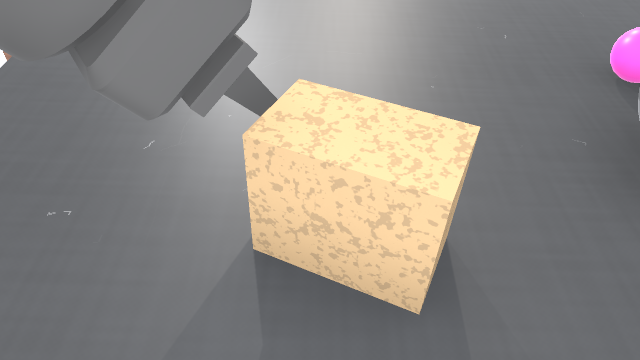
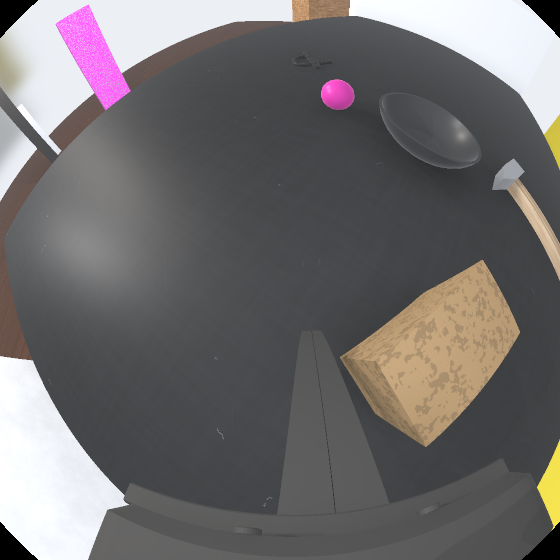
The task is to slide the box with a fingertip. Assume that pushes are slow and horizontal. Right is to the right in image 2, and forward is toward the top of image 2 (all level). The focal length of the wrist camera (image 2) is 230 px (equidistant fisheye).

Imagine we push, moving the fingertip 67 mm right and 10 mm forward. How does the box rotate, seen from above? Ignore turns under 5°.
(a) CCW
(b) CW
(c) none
b

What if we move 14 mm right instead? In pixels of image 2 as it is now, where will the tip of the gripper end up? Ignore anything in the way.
(337, 334)

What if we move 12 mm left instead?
(286, 335)

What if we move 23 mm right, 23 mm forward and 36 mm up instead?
(376, 265)
